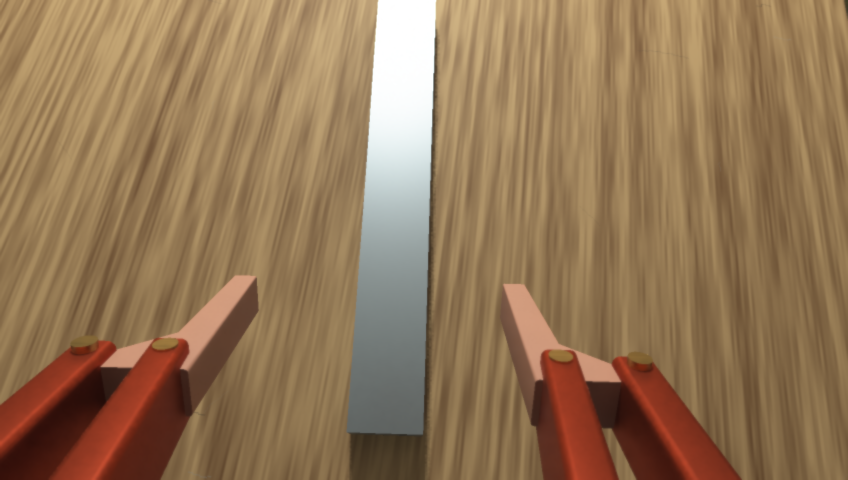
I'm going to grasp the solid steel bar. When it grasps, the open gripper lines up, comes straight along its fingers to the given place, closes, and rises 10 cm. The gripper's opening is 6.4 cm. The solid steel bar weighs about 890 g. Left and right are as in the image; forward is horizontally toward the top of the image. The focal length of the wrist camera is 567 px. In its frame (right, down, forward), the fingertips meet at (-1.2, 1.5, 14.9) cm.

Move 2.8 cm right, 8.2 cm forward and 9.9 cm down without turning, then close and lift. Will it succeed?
No
